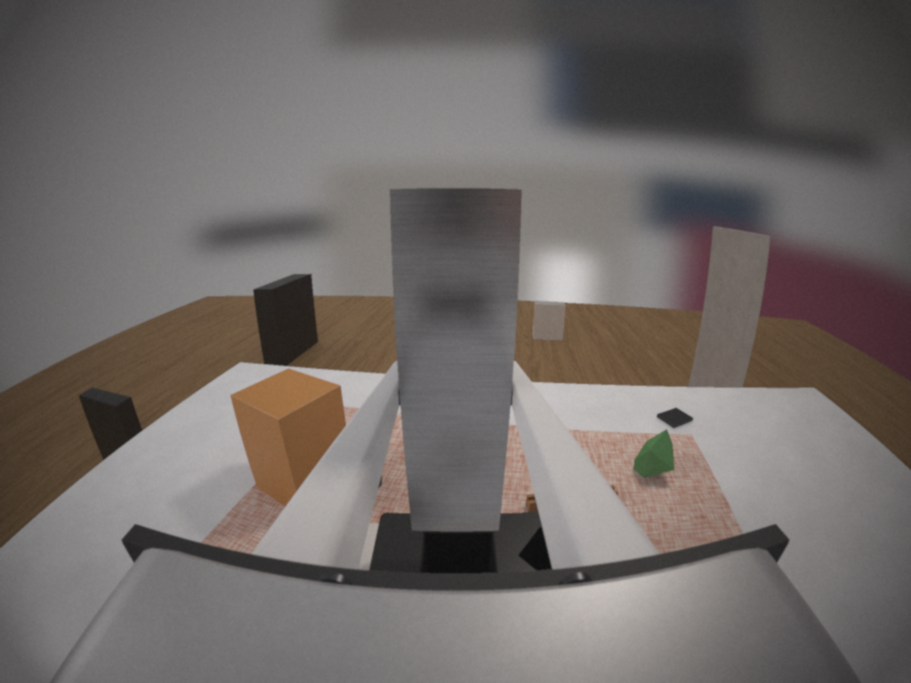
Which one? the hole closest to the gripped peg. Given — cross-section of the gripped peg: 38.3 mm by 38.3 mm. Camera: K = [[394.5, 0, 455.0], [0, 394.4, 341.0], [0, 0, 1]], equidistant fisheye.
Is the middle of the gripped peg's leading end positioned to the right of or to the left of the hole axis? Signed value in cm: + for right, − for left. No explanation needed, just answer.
-0.19

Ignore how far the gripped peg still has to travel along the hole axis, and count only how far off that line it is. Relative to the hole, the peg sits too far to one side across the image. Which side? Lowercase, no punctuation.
left

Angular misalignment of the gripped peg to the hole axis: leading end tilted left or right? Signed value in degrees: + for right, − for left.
0

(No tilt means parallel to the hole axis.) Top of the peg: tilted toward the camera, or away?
Toward

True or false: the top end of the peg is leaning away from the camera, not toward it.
False

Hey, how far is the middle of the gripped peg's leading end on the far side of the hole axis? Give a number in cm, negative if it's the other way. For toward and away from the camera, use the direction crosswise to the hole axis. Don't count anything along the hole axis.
0.07

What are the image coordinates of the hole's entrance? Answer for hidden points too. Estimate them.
(458, 557)

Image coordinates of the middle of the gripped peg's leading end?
(455, 501)

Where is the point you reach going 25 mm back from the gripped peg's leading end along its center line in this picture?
(455, 462)

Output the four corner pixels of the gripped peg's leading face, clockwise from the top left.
(418, 474), (492, 474), (498, 530), (411, 530)

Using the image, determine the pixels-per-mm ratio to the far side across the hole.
1.4

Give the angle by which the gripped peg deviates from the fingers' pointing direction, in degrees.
85 degrees

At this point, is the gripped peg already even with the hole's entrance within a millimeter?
No

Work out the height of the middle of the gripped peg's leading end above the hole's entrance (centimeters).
4.22 cm

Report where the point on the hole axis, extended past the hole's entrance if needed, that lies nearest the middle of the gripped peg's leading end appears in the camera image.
(459, 502)

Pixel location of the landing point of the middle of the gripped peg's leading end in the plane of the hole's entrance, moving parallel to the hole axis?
(455, 556)

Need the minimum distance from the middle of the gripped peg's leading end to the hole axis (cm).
0.20 cm
